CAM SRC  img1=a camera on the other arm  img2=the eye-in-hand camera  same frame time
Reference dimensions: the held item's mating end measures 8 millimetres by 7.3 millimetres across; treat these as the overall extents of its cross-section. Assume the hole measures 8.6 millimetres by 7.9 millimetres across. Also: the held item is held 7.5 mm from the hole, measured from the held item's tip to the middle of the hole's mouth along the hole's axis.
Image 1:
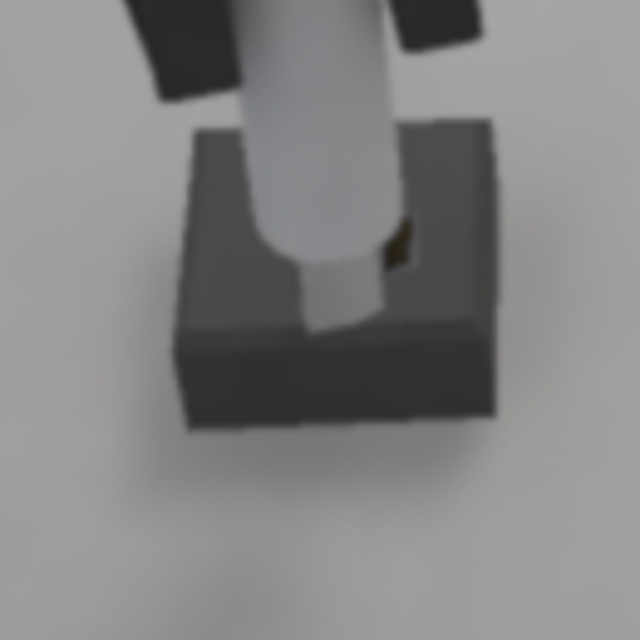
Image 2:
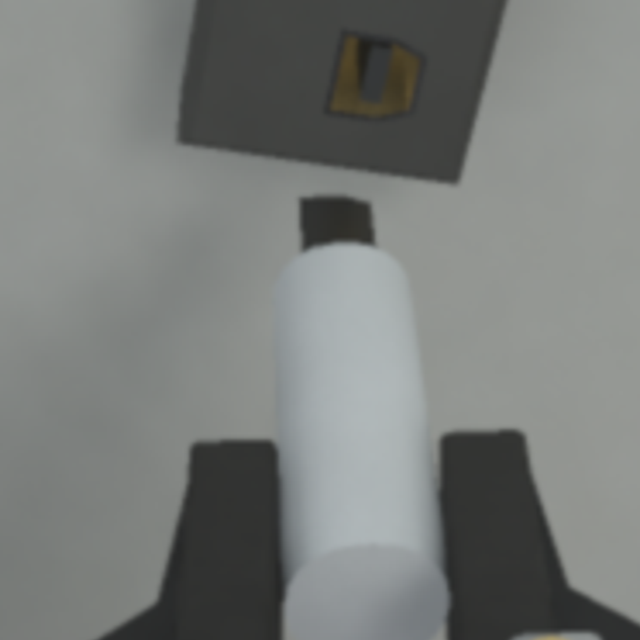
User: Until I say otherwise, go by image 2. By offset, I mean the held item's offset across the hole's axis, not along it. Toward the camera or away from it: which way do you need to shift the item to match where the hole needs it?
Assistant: Toward
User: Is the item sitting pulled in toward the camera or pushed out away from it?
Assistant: Pushed out away from the camera, 12 mm.
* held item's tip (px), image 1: (339, 295)
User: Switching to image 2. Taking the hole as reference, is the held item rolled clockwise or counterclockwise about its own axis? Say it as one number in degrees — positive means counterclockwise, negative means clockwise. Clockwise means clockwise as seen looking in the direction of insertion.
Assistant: 12.7
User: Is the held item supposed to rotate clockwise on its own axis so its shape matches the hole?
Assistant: yes
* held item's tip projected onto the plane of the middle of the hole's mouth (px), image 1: (347, 347)
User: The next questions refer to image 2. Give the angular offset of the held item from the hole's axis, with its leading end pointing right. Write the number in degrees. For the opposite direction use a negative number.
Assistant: -1.1
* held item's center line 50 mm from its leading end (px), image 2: (365, 588)
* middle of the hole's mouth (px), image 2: (376, 79)
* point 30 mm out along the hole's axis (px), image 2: (392, 246)
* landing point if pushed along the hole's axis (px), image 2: (333, 186)
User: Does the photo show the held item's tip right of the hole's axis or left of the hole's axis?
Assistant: left
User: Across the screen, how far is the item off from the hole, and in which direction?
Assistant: 5 mm to the left
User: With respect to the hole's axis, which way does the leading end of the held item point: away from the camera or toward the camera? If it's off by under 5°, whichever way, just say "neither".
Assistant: neither
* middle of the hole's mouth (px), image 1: (372, 242)
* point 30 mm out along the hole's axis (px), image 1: (341, 25)
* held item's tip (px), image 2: (335, 226)
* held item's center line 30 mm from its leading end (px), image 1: (312, 74)
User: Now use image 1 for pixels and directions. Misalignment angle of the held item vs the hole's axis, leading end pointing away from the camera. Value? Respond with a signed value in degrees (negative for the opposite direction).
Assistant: 1.0
